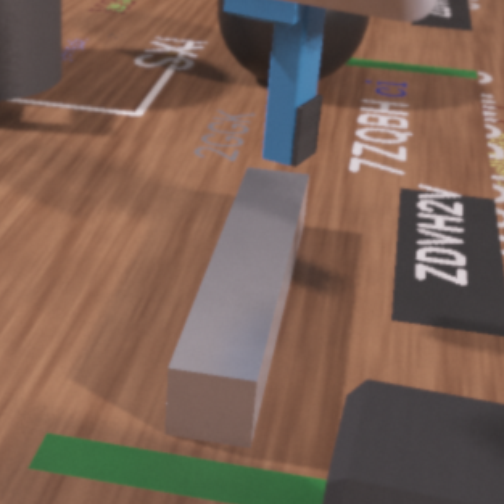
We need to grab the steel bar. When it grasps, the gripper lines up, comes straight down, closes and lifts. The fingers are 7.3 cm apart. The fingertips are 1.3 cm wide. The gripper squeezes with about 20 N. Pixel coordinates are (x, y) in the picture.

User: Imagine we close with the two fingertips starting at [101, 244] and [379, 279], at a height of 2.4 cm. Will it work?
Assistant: No.
